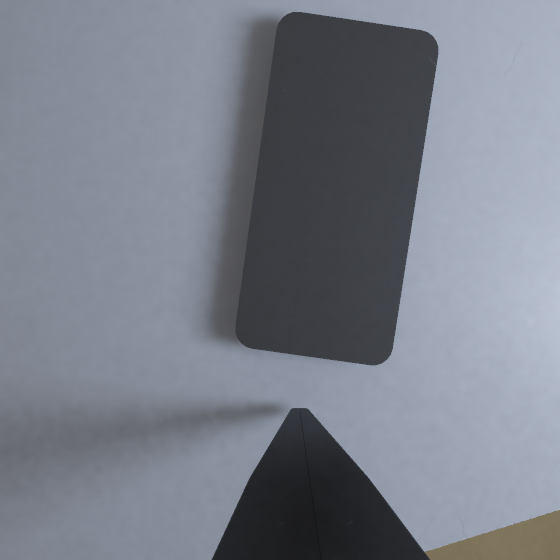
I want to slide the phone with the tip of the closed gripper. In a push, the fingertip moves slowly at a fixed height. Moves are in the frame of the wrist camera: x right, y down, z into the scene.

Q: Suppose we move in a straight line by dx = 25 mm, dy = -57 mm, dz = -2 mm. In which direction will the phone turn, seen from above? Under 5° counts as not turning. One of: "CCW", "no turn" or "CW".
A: CCW

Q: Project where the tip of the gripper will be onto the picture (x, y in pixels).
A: [353, 288]

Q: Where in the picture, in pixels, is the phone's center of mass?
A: [334, 193]

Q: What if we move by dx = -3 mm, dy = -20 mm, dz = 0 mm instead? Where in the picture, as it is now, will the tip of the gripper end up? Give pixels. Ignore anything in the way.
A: [292, 368]
